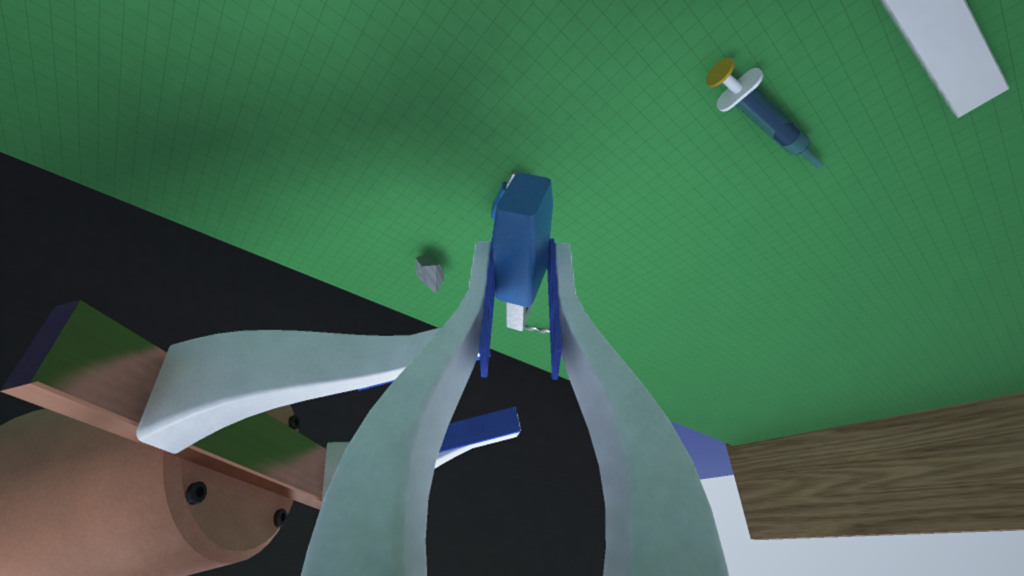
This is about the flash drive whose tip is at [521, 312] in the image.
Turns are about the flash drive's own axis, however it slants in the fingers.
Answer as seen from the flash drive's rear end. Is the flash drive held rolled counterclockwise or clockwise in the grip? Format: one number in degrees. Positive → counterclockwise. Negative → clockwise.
-16.8
